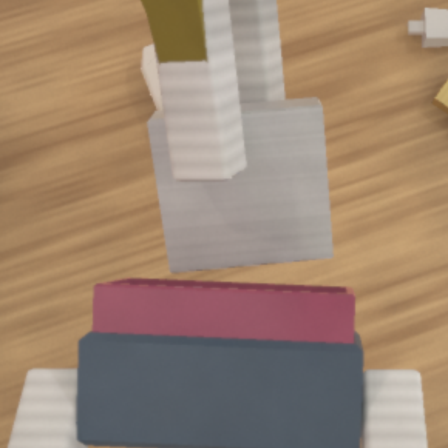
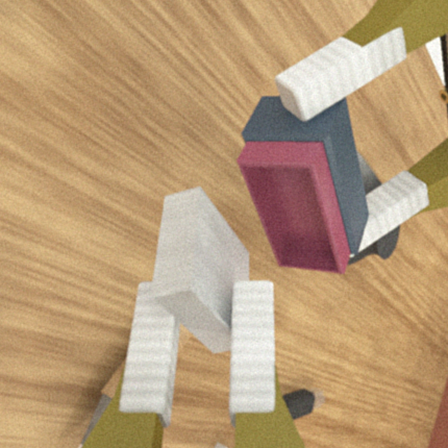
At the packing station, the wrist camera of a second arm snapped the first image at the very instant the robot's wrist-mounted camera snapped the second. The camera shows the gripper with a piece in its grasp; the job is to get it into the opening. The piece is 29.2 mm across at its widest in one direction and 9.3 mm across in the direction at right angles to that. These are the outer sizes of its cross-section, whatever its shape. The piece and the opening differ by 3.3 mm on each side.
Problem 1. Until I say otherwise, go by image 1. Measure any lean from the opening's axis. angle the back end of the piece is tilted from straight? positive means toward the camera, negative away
+18°
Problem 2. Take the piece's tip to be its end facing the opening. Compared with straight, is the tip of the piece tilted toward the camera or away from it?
The tip is tilted 18° away from the camera.
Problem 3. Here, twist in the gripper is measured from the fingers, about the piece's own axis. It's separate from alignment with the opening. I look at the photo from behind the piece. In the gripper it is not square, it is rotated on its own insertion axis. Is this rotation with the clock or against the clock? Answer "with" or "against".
against
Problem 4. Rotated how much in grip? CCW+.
+21°
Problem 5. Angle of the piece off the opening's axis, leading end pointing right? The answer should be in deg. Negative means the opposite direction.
8
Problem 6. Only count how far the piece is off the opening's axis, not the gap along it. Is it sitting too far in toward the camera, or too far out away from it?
Too far out away from it
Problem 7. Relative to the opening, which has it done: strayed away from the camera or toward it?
away
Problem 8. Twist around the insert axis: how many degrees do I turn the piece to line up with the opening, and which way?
5°, clockwise
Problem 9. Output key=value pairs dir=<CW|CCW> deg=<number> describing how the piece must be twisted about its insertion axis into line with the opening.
dir=CW deg=5
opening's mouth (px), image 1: (232, 285)
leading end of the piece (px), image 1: (252, 257)
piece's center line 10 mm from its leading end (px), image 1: (246, 205)
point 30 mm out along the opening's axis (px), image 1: (239, 93)
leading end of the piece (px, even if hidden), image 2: (209, 225)
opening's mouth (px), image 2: (293, 222)
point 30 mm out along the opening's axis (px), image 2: (250, 329)
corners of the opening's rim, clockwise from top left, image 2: (242, 166), (309, 168), (338, 271), (281, 264)
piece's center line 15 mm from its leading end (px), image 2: (206, 275)
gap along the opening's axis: 3.8 mm
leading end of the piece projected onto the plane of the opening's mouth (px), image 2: (215, 214)
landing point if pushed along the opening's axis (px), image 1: (251, 278)
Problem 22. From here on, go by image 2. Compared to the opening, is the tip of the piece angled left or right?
Left.
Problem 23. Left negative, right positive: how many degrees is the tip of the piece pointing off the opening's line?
-19°
